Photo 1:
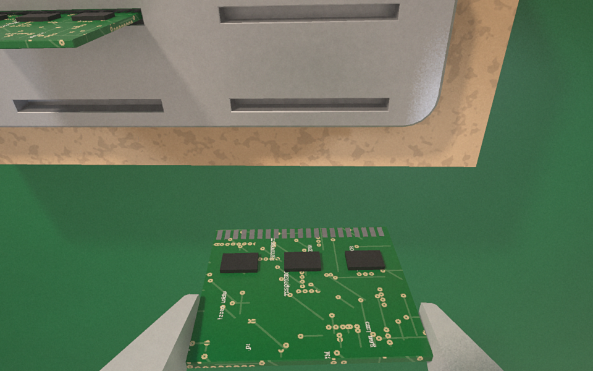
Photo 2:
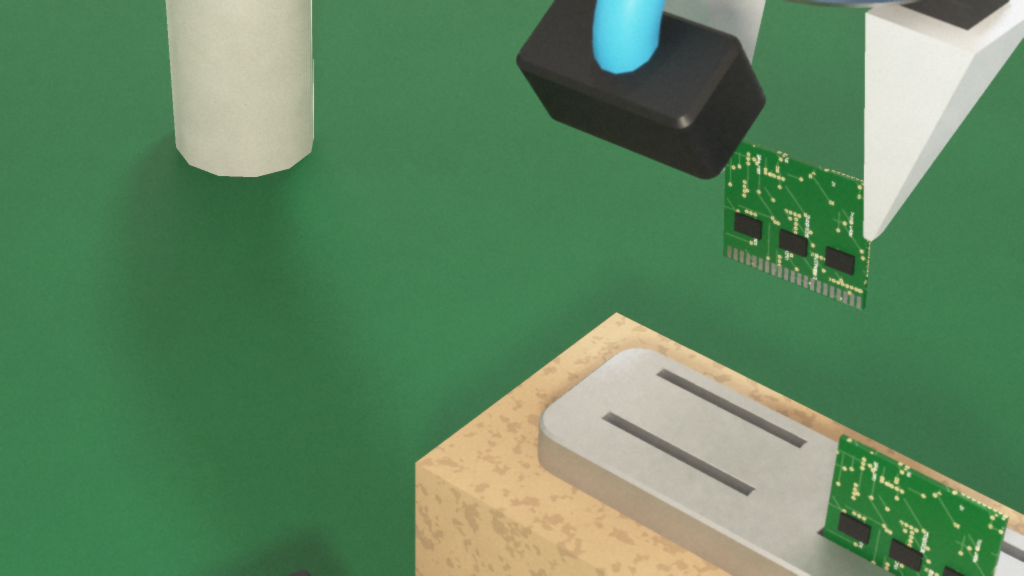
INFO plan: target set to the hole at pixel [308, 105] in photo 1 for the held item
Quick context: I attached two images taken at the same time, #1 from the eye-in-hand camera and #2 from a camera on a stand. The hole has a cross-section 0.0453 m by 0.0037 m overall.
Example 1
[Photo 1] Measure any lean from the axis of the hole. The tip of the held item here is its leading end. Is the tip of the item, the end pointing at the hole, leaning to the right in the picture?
No

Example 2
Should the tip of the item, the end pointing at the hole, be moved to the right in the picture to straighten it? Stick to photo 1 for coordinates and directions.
Yes

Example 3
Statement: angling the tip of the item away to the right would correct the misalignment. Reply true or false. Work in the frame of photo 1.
true

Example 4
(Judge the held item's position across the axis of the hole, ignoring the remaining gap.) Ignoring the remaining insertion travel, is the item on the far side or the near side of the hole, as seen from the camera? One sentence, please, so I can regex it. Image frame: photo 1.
It is on the far side.

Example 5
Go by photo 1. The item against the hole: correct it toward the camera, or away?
toward the camera

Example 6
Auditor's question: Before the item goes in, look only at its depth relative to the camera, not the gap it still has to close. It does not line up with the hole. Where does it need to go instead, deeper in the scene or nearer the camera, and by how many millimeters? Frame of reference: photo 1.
Nearer the camera, 22.3 mm
